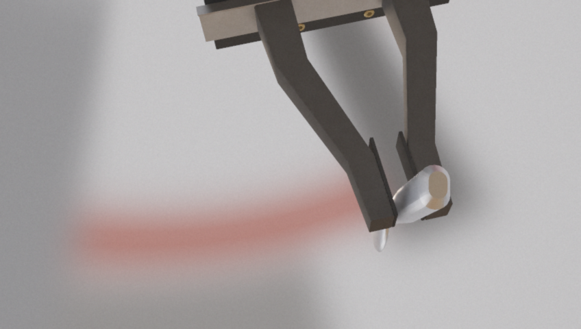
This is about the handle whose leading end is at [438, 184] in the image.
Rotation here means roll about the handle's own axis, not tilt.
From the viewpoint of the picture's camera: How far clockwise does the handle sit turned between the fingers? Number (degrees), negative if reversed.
15

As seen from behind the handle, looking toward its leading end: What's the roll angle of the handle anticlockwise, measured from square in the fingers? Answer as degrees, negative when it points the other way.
15
